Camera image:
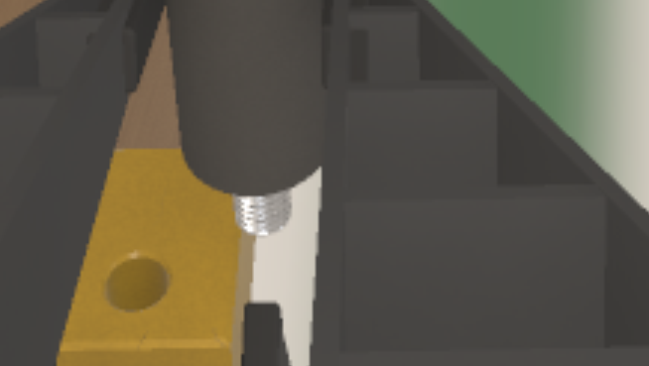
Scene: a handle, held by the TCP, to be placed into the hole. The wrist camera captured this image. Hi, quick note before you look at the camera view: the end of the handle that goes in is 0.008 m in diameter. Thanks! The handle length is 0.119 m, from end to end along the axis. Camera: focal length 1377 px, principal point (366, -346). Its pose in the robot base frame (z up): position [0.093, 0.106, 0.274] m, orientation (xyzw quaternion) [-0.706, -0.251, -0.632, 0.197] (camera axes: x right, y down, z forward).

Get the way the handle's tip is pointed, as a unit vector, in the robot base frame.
[0.90, -0.44, 0.00]
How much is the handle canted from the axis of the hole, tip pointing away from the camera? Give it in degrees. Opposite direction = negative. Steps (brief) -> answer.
If it were straight, the handle would be seen about 41° from end-on
It's seen about 41° from end-on
Its back end leans 41 - 41 = 0°
=> 0
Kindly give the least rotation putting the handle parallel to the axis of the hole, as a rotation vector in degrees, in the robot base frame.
[0, 0, 0]
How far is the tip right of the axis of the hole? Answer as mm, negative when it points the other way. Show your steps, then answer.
Tip at (263, 214), hole at (136, 281)
Gap along the axis ≈ 10.3 mm
Pushed straight in, it lands at (267, 265)
Its miss has a component of 132.0 px right
Scale that way ≈ 7.2 px/mm
Offset = 132.0 / 7.2 = 18.3 mm
=> 18.3
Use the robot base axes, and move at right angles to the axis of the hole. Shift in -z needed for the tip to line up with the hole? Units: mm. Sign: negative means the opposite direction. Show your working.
Move right ≈ -18.3 mm, along [0.14, 0.28, 0.95]
Move away from the camera ≈ 1.3 mm, along [0.41, 0.85, -0.32]
z: -18.3 × 0.95 + 1.3 × -0.32 = -17.8 mm
=> 17.8
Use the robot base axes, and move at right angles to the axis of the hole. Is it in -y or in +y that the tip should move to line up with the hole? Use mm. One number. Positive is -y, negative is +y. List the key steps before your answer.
Move right ≈ -18.3 mm, along [0.14, 0.28, 0.95]
Move away from the camera ≈ 1.3 mm, along [0.41, 0.85, -0.32]
y: -18.3 × 0.28 + 1.3 × 0.85 = -4.0 mm
=> 4.0
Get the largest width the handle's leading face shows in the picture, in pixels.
56 px
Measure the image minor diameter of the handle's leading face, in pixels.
44 px
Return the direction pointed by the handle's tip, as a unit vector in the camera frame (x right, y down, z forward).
[0.02, 0.89, 0.45]
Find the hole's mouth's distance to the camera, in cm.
21.5 cm
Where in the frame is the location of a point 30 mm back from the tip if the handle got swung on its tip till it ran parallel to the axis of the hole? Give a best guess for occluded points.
(251, 49)
